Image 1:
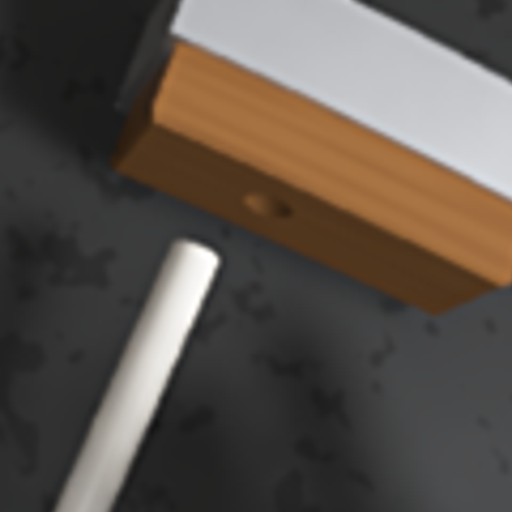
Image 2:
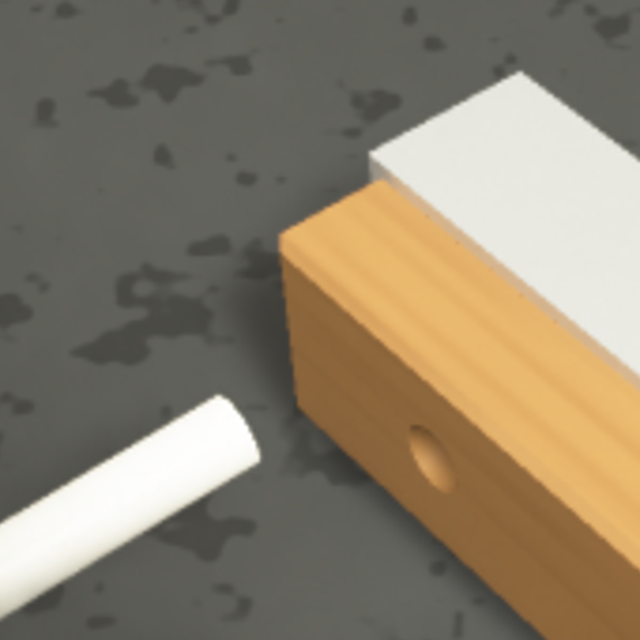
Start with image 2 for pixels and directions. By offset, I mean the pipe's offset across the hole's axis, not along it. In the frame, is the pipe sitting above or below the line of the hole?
Above

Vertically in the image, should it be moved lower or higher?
Lower

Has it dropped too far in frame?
No

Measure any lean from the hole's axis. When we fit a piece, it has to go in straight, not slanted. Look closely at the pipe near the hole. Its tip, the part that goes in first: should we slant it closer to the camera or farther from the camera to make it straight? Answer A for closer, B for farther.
B
